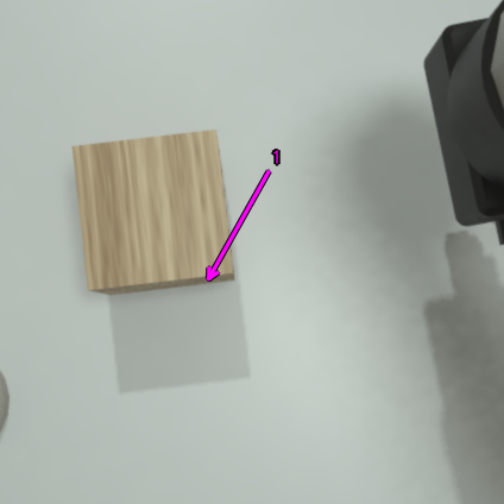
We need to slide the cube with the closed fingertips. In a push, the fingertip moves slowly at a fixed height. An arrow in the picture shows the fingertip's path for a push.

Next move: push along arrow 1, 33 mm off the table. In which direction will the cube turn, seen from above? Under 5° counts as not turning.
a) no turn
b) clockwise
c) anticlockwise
b

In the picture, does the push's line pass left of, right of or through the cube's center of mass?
Right of it

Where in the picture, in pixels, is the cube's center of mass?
(159, 218)

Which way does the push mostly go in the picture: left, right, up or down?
down
